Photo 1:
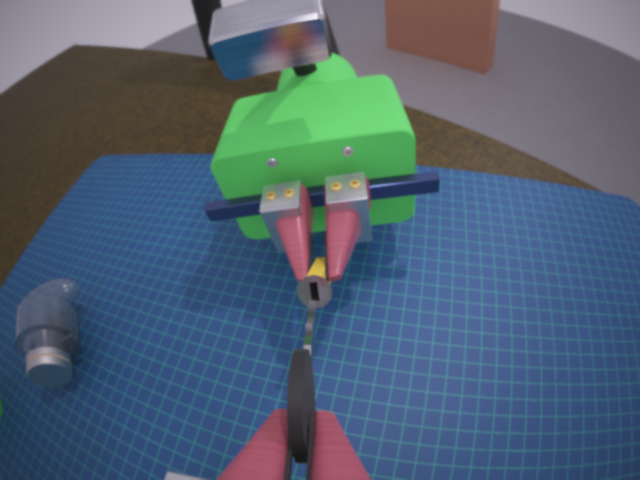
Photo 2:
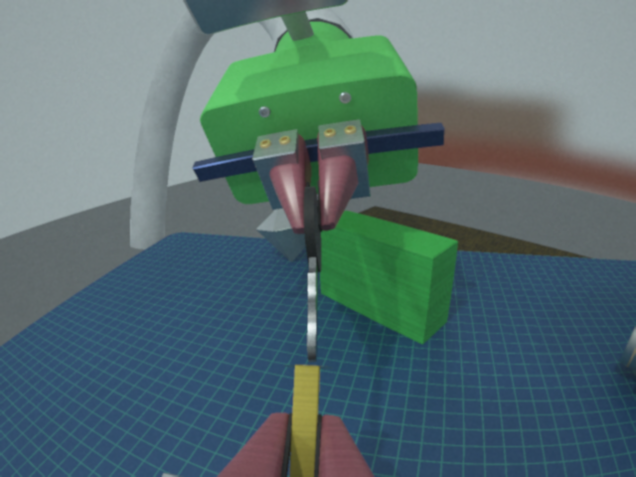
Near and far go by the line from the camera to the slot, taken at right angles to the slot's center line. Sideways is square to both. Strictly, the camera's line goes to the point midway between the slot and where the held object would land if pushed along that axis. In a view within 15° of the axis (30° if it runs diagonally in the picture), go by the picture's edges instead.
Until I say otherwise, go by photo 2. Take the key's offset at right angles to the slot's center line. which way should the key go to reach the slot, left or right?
left
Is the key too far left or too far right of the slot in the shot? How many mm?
Right, 1.0 mm
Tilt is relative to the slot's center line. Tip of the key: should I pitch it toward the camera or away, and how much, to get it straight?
Away, 15°
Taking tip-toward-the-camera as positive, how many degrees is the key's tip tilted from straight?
15 degrees
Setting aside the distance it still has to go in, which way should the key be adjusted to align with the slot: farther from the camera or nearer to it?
Nearer
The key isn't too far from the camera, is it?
Yes, it is.
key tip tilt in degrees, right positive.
2
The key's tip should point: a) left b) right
a
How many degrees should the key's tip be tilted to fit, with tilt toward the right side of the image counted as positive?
-2°
